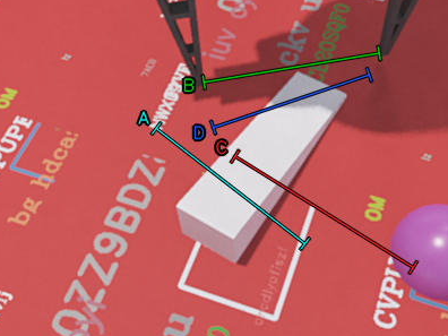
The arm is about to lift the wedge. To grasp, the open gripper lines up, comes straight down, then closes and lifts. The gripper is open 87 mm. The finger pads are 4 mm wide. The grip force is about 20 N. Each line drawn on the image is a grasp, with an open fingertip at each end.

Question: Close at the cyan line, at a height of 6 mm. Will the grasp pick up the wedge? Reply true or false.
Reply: true
